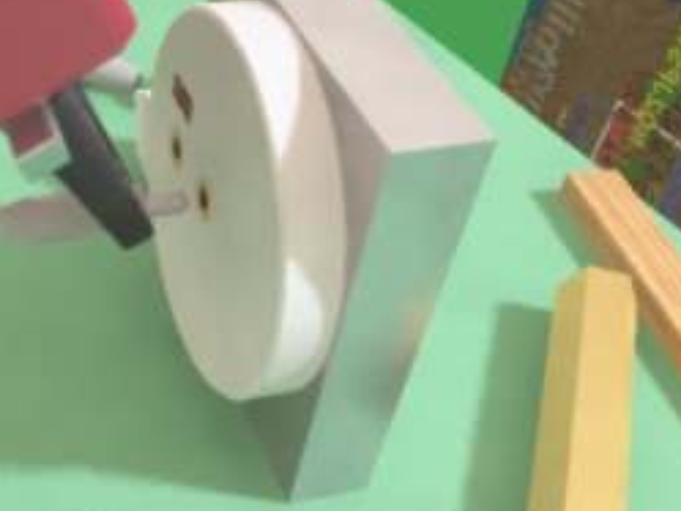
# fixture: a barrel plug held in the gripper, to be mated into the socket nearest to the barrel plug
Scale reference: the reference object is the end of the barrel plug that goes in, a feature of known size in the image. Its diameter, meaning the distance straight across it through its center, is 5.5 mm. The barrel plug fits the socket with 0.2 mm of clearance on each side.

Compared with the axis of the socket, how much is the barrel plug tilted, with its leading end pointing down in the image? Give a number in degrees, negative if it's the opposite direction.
1
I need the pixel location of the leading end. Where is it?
(184, 202)
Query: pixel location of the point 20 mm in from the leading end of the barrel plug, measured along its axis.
(106, 211)
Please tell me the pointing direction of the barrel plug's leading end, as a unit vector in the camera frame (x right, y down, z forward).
[0.97, -0.15, 0.19]
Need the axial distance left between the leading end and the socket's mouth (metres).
0.005
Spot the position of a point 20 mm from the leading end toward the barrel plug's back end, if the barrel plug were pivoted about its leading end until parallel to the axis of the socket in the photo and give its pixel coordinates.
(106, 212)
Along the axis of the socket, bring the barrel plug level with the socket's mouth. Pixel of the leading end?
(203, 199)
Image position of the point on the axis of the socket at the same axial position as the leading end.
(184, 202)
